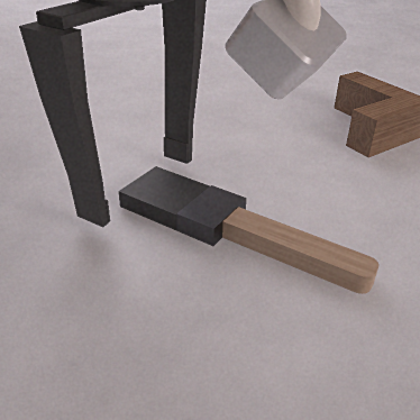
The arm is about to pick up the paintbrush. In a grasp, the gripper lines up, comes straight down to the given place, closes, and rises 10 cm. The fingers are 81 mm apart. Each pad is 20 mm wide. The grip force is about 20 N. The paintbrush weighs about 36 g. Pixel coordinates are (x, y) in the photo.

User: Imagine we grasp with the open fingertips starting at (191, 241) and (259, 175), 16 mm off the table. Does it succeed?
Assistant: No.
